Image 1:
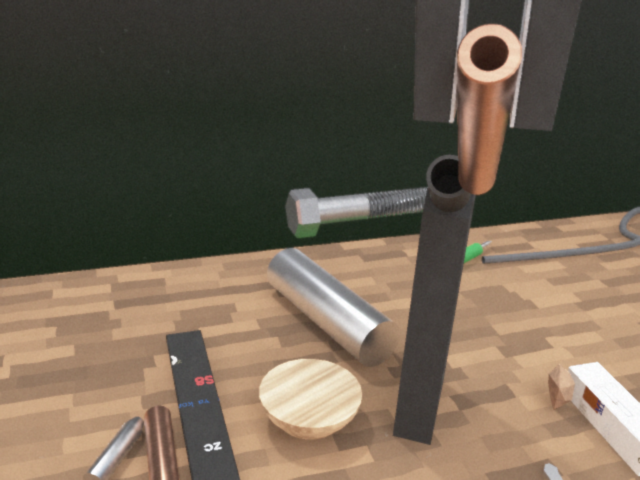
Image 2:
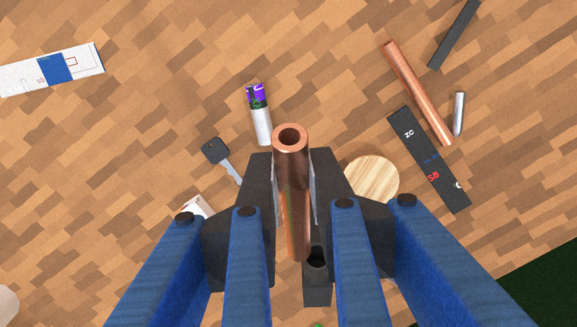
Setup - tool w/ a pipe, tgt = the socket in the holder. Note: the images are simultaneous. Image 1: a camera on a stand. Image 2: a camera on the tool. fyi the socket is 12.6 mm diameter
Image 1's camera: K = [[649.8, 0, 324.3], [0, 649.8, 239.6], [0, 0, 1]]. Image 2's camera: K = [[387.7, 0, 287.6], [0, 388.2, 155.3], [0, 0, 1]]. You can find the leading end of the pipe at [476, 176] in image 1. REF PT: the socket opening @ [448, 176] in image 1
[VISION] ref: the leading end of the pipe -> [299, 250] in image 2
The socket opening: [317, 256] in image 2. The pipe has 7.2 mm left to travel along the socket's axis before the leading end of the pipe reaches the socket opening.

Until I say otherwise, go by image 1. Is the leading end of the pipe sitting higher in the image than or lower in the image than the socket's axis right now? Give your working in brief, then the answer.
Leading end at [476, 176], socket at [448, 176]
Gap along the axis ≈ 7.2 mm
Pushed straight in, it lands at [476, 181]
Its miss has a component of 6.9 px toward the bottom of the picture
Scale that way ≈ 2.83 px/mm
Offset = 6.9 / 2.83 = 2.4 mm
So: Lower
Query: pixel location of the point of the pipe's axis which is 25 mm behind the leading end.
[478, 156]
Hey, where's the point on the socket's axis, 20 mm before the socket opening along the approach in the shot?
[447, 161]
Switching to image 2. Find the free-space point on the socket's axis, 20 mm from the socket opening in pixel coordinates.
[317, 241]
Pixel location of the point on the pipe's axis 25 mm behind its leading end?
[297, 231]
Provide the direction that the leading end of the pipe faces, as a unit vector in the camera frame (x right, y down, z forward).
[0.05, 0.57, 0.82]
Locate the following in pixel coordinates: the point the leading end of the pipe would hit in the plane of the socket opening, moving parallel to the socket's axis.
[299, 255]
